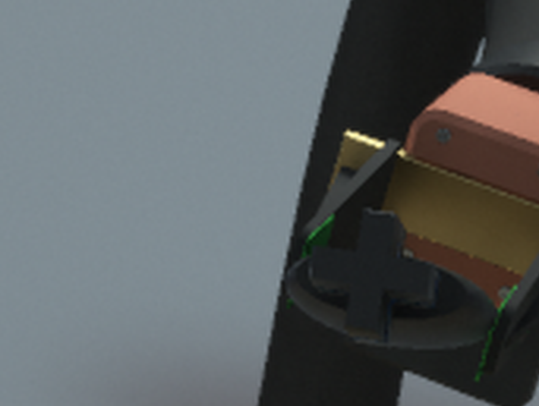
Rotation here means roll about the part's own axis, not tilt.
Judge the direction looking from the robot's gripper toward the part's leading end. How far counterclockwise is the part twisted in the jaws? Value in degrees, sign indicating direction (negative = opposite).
-13

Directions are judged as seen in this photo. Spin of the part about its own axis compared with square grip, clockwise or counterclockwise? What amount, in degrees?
Counterclockwise, 13°

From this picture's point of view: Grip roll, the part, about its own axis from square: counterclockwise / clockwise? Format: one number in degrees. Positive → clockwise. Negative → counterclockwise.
-13

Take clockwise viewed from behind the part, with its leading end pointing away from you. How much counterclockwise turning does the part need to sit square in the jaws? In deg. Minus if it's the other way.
13
